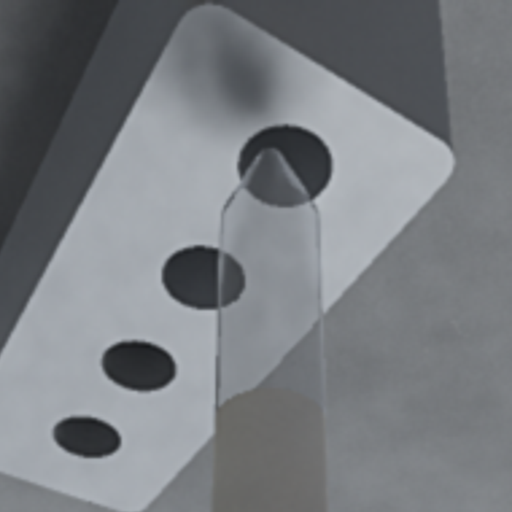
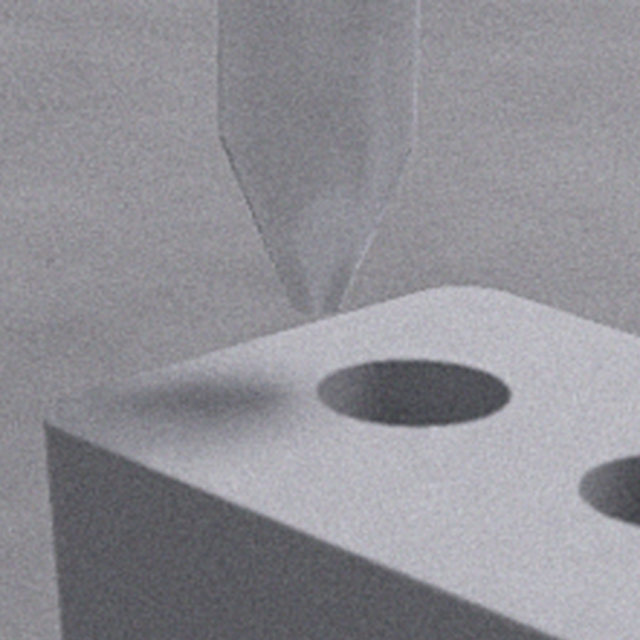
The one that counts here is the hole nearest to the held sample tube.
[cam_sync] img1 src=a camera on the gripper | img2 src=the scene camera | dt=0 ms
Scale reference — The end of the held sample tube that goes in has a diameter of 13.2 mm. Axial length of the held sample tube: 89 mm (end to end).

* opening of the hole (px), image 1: (285, 167)
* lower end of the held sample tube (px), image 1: (270, 158)
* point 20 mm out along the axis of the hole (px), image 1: (283, 269)
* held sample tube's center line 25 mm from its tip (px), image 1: (270, 300)
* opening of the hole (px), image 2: (414, 392)
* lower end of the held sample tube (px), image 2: (315, 307)
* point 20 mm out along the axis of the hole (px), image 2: (411, 113)
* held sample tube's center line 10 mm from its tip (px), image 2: (316, 165)
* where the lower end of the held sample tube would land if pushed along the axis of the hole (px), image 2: (317, 392)
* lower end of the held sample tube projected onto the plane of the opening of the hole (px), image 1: (271, 127)
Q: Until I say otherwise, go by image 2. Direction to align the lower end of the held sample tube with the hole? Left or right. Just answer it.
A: right
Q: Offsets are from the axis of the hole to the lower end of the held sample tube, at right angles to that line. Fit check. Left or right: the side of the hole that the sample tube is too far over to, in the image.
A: Left
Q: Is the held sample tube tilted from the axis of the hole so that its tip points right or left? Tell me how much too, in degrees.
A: 2 degrees left
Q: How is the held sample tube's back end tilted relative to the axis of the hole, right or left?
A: right
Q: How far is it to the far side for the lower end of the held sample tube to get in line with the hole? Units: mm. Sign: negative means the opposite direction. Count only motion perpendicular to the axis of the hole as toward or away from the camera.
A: 0.3
